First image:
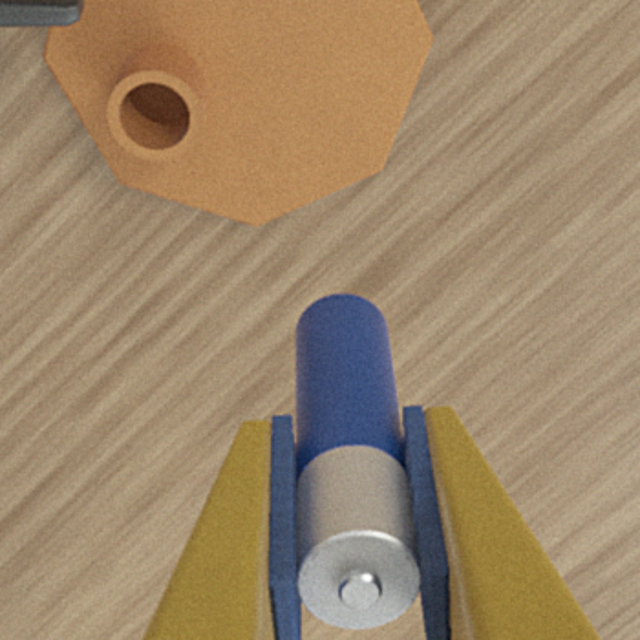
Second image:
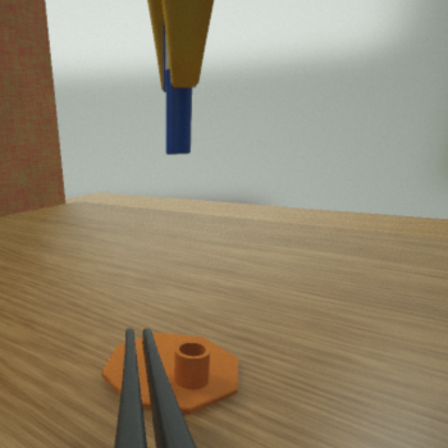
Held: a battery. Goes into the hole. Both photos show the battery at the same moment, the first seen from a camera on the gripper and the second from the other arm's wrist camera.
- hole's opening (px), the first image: (154, 116)
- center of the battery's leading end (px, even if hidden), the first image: (341, 333)
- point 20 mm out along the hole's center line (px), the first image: (142, 160)
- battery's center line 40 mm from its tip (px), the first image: (357, 554)
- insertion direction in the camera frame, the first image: [-0.09, -0.51, 0.86]
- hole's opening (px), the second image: (192, 349)
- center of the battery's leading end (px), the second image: (178, 153)
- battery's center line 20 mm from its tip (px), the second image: (178, 100)
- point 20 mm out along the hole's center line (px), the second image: (193, 307)
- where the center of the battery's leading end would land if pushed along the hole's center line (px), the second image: (176, 321)
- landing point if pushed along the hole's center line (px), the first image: (325, 106)
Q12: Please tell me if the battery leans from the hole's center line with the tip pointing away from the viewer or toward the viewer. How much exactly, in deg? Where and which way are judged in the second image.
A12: 0°
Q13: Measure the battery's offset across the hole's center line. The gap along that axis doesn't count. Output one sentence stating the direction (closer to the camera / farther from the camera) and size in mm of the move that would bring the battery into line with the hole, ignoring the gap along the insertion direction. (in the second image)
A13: Move it 26.9 mm closer to the camera.
